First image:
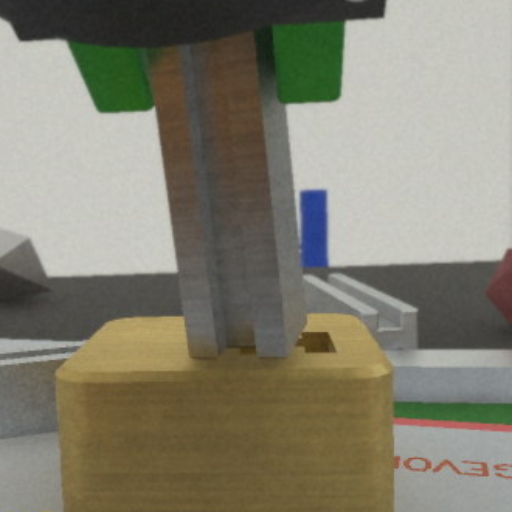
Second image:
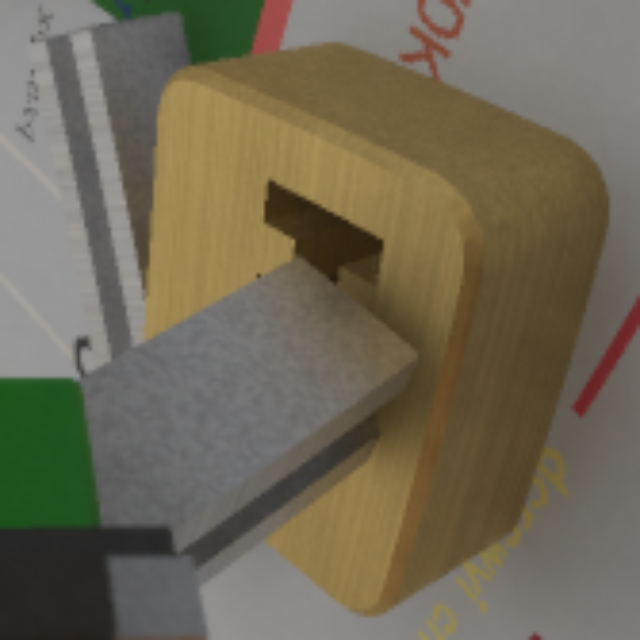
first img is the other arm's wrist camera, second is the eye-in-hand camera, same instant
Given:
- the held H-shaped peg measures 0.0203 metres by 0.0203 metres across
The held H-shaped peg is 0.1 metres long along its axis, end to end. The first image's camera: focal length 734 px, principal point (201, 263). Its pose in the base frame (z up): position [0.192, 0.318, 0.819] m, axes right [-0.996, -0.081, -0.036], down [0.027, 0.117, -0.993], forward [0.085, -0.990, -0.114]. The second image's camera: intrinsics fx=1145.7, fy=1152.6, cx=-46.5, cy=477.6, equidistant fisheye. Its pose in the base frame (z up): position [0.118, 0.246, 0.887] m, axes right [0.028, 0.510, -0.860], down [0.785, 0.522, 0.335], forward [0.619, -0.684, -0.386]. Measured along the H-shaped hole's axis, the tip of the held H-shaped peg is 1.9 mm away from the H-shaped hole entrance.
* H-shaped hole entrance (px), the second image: (313, 279)
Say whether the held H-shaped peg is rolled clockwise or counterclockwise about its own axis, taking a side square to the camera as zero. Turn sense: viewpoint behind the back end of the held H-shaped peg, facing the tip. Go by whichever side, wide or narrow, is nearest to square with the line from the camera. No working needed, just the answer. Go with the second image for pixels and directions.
counterclockwise
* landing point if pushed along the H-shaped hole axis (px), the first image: (251, 351)
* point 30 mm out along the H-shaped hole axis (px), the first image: (281, 205)
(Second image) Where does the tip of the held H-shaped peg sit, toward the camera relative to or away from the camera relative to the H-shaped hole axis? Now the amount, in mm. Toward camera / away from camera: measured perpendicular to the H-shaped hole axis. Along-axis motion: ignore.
toward, 1.0 mm
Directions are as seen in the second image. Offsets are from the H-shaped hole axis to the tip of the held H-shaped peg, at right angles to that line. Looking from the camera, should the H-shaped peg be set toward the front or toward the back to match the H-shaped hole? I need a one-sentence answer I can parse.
It should be set toward the back.
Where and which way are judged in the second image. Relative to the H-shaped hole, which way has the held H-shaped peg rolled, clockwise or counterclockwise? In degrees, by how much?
clockwise, 14.5 degrees
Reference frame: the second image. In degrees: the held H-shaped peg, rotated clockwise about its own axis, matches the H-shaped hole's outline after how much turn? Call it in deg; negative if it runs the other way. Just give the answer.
-14.5
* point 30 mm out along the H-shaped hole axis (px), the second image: (135, 342)
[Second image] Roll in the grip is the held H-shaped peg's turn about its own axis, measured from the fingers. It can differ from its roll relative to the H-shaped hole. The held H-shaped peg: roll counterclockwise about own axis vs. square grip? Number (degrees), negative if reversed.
-11.1
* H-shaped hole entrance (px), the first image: (285, 342)
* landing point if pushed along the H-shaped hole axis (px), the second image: (347, 354)
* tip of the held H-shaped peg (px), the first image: (251, 342)
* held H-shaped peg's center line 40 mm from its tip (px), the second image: (116, 504)
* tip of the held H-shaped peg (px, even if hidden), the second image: (338, 358)
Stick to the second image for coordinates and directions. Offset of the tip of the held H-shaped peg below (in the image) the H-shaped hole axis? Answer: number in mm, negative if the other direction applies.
10.6
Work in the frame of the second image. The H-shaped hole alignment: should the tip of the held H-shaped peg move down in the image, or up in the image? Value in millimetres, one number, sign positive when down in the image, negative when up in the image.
-10.6
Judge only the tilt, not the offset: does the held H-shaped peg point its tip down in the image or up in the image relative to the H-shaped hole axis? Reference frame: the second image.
up
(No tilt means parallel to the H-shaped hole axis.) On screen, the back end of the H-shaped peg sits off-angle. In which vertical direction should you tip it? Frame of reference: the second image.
Up
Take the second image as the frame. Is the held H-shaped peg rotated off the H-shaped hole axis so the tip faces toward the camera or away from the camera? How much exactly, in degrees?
away, 1.9 degrees
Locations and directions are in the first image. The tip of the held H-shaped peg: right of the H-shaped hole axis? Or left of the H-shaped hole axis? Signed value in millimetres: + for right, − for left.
-7.3
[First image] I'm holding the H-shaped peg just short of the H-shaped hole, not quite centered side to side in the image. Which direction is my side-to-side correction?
Rightward.
